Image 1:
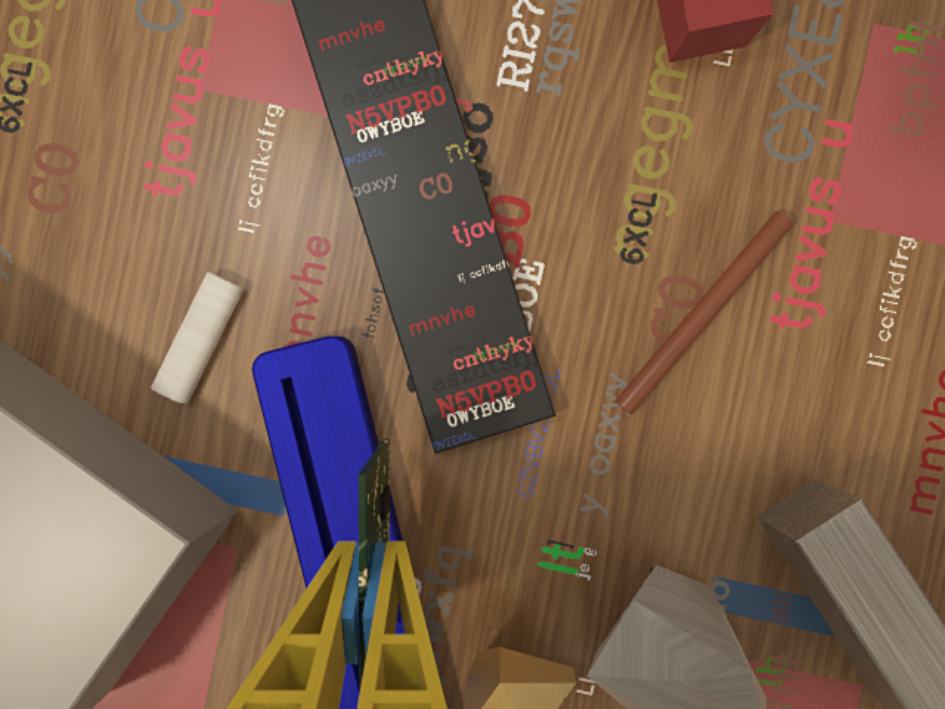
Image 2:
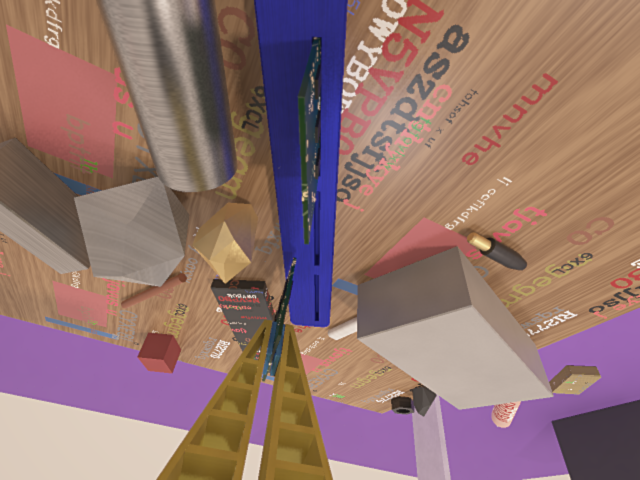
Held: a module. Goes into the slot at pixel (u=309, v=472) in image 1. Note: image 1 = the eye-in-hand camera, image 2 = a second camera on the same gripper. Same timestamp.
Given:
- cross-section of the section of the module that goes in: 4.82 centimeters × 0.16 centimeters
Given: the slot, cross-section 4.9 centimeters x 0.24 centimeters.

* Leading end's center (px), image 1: [386, 535]
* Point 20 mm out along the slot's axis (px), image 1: [289, 487]
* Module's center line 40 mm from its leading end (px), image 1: [364, 593]
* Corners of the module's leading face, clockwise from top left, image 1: [383, 440], [389, 440], [390, 629], [384, 629]
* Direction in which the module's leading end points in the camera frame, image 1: [0.00, -0.06, 1.00]
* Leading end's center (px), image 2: [286, 285]
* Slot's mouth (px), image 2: [316, 300]
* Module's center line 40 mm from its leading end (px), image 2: [271, 355]
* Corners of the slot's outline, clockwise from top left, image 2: [314, 274], [319, 275], [318, 321], [315, 321]
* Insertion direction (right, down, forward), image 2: [0.09, -0.73, 0.67]
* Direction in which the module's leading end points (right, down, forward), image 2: [0.10, -0.70, 0.70]
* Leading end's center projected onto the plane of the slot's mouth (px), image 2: [287, 278]
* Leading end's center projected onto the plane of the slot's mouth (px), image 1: [389, 531]

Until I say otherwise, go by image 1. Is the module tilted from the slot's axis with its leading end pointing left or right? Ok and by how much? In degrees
Left, 1 deg

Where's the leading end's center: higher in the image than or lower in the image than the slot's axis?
Lower

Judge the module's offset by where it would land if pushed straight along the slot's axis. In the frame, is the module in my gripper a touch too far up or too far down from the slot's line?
down

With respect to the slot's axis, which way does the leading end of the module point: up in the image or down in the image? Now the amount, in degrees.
Up, 2 deg

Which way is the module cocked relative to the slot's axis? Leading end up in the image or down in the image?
Up

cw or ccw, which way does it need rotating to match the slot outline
ccw
